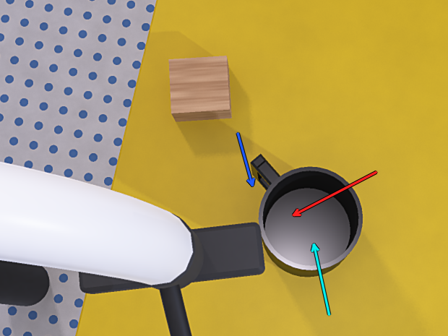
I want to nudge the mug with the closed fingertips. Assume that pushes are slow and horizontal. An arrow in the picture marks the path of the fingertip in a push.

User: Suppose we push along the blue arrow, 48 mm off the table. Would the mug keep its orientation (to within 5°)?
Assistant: No.
